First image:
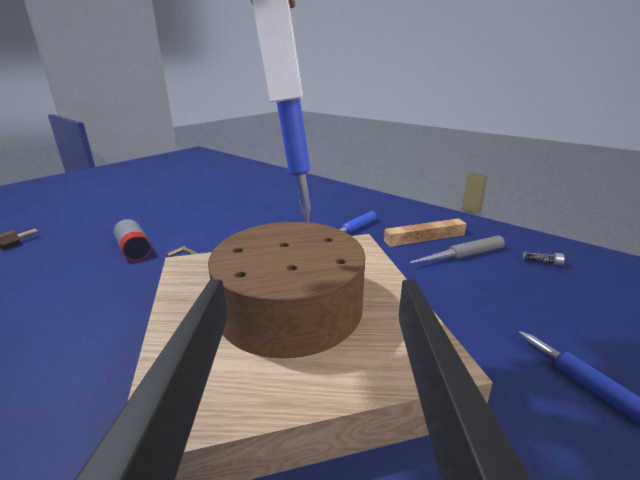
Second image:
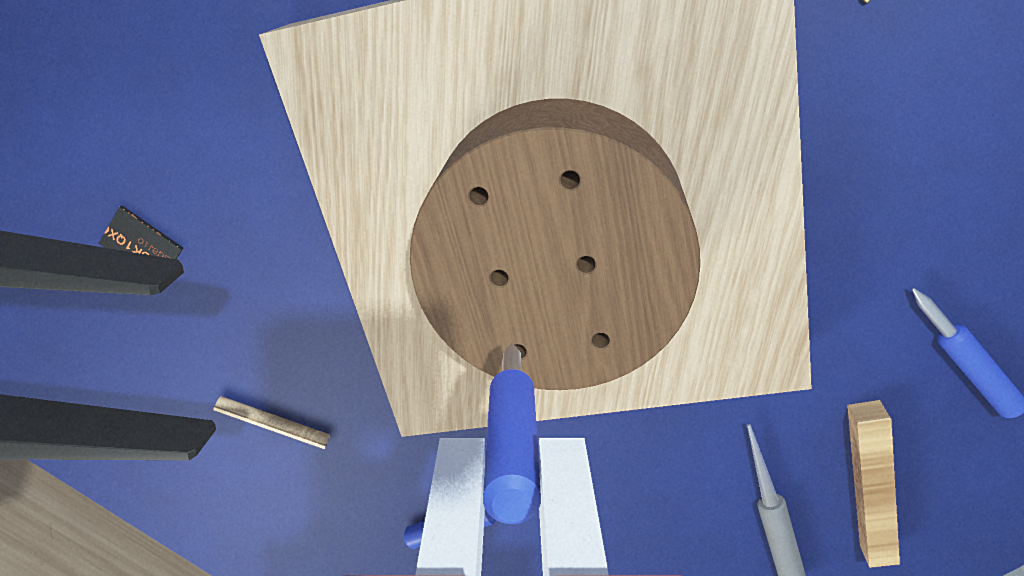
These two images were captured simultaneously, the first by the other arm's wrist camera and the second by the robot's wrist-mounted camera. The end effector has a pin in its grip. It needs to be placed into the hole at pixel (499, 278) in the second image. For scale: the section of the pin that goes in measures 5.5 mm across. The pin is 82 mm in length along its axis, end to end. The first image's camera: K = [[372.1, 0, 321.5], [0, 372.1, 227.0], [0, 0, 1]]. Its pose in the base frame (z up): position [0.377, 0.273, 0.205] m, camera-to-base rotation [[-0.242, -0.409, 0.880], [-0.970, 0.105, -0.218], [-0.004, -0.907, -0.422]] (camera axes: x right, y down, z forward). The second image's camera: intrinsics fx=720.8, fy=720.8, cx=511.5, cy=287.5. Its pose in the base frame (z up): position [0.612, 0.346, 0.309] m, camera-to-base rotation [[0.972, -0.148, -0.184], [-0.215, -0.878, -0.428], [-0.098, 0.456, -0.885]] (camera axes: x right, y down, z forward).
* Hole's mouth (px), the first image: [292, 267]
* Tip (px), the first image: [308, 222]
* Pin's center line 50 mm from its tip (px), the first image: [293, 133]
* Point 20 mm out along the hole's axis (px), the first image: [290, 236]
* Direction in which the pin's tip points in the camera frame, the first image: [0.14, 0.93, 0.33]
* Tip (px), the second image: [512, 344]
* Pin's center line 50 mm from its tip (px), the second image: [512, 426]
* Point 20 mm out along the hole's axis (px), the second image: [492, 306]
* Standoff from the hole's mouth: 26.0 mm
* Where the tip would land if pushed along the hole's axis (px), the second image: [519, 304]
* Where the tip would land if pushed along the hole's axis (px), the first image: [308, 261]

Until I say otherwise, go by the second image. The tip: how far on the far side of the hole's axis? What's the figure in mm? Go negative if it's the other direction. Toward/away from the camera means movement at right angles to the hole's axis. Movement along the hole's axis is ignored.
8.3

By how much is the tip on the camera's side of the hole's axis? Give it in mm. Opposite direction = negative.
-8.3

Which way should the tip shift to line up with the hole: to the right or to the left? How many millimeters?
Left, 8.6 mm

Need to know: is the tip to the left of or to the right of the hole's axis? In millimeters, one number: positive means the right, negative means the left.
8.6

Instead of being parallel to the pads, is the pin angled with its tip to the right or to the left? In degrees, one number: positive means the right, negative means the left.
0

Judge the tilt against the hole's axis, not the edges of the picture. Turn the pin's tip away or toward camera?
toward

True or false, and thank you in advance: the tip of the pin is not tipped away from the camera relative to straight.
False

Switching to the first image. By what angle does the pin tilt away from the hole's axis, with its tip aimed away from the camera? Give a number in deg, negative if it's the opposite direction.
-6

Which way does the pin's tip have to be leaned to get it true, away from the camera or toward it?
Away
